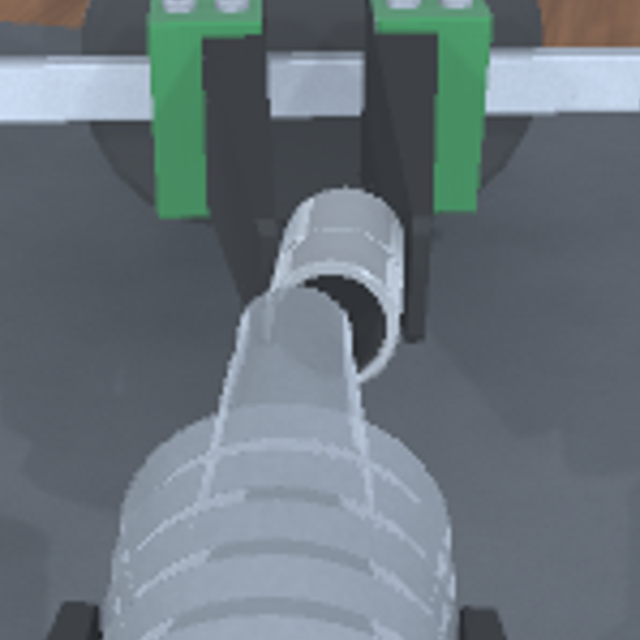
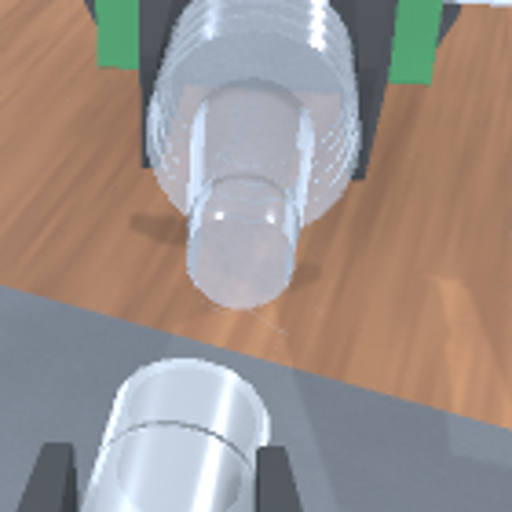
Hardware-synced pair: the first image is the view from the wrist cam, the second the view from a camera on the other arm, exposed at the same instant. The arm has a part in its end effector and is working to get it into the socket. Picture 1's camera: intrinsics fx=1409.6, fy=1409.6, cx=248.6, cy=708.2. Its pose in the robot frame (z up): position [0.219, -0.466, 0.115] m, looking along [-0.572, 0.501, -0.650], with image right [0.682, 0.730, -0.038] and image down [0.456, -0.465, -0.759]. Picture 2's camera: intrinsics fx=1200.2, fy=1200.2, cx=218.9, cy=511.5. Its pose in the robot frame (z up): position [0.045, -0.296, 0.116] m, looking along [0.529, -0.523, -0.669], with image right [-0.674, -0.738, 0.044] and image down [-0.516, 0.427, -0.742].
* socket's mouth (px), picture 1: (330, 328)
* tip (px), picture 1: (294, 335)
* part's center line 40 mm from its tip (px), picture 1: (281, 588)
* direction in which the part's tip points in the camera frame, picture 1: [0.05, -0.70, 0.72]
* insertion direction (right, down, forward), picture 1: [0.12, -0.63, 0.77]
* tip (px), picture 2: (240, 263)
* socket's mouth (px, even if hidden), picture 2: (191, 420)
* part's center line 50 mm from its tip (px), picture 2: (257, 97)
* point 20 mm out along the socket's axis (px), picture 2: (217, 307)
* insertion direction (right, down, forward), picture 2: [-0.13, 0.68, -0.73]
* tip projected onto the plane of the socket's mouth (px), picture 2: (218, 362)
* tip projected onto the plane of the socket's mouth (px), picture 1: (309, 265)
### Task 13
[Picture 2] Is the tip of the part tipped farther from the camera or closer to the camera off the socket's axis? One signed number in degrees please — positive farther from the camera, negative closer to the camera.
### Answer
-5.3
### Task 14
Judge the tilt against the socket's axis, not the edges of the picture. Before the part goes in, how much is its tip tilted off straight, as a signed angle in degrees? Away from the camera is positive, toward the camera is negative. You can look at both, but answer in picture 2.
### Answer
-5.3°
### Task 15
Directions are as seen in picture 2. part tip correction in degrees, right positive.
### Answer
-2.9
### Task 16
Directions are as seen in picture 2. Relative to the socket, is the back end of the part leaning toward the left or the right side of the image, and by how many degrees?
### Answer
Toward the left side, 2.9 degrees
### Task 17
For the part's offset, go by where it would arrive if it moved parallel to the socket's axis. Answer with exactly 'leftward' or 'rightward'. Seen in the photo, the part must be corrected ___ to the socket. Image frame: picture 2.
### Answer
leftward
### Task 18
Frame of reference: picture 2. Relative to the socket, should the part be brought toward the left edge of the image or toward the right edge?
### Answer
It should be brought toward the left edge.
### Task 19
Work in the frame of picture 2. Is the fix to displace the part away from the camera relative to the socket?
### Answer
Yes
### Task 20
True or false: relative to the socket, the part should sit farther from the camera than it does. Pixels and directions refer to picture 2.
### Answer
True
